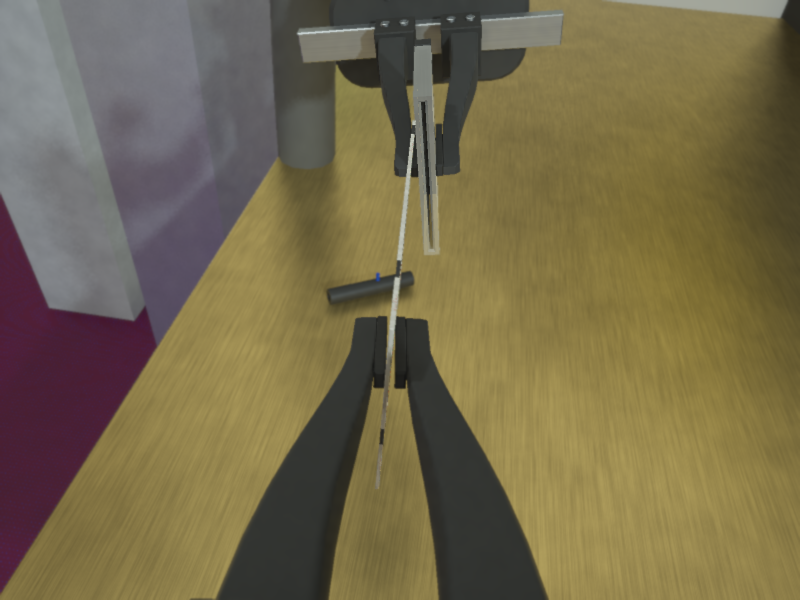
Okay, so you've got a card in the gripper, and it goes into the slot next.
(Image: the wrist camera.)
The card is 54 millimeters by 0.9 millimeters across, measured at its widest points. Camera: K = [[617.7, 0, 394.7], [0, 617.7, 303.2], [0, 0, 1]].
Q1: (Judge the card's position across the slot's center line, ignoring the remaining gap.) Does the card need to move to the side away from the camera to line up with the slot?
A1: No

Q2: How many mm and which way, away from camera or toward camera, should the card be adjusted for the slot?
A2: 3 mm toward the camera.

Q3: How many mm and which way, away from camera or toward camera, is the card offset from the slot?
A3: 3 mm away from the camera.

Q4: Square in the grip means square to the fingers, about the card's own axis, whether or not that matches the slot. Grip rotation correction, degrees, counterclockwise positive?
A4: +3°

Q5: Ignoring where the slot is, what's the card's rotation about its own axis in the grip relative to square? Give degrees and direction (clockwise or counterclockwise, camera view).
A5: 3° clockwise

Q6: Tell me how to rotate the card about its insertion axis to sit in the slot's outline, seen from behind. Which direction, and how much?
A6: Counterclockwise, 9 degrees

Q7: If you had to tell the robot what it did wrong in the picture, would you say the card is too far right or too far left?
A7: I'd say it's too far left.

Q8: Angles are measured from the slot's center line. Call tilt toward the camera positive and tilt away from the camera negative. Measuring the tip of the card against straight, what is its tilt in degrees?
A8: -3°

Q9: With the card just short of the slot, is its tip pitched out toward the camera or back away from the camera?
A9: Back away from the camera

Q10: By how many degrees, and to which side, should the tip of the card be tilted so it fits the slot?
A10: 2° to the left
